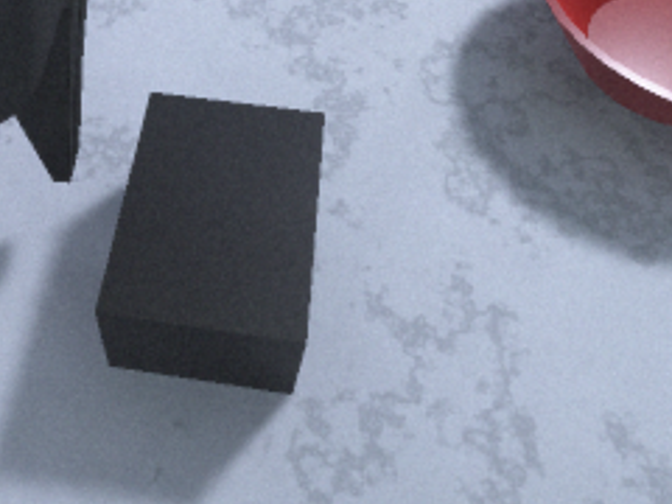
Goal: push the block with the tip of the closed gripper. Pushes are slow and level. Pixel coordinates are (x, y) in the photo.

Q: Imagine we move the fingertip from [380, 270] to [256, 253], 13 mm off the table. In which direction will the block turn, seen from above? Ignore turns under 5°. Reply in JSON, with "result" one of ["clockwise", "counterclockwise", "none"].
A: {"result": "none"}
